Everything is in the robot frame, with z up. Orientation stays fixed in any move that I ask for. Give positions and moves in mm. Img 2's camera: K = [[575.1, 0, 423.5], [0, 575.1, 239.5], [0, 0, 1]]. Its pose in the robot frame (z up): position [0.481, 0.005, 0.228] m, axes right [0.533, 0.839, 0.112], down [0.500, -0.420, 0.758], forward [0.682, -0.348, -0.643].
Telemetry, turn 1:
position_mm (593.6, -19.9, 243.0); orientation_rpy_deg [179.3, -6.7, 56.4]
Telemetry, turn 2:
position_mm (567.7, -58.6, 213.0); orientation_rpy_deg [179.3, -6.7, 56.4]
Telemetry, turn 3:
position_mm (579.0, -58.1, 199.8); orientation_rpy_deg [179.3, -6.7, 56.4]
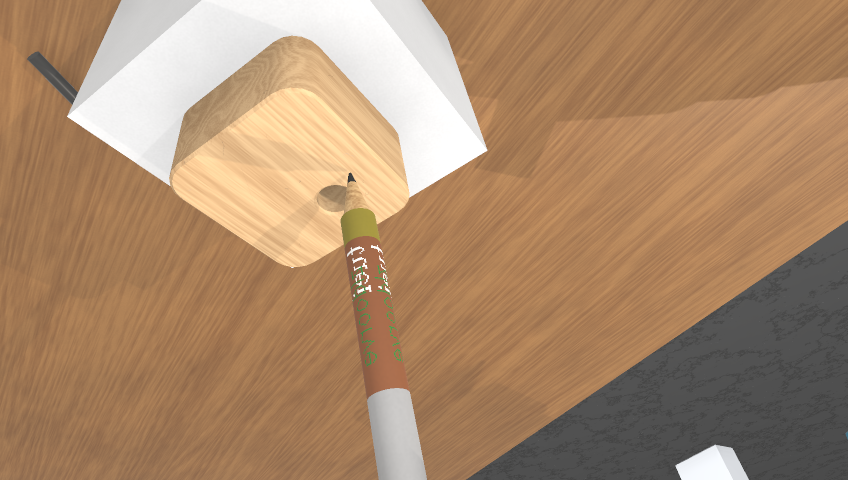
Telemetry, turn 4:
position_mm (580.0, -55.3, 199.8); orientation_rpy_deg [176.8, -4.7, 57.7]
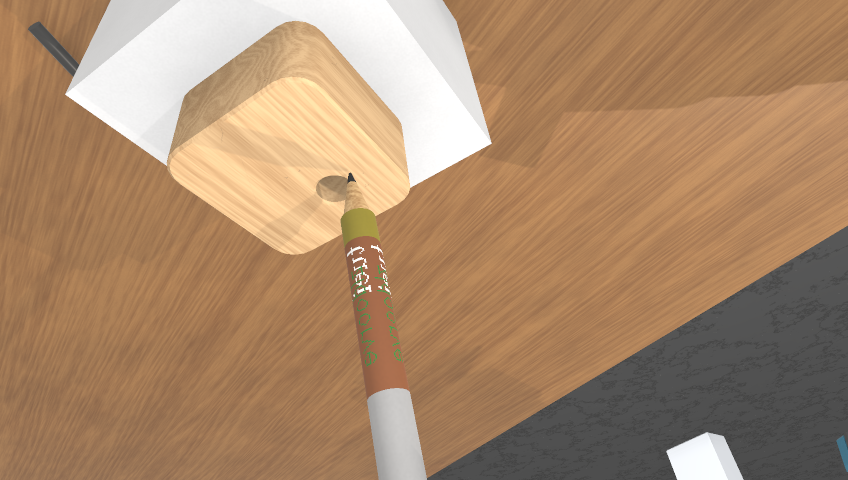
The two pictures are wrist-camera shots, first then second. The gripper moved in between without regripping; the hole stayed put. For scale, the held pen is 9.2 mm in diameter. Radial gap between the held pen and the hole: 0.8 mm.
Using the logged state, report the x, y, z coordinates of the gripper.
(580.0, -55.3, 199.8)
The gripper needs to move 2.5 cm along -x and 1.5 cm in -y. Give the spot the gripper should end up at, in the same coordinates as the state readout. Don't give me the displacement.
(555.0, -70.3, 199.8)
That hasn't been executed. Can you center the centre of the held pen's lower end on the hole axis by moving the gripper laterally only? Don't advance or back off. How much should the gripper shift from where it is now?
(3.3, -8.2, 0.0)
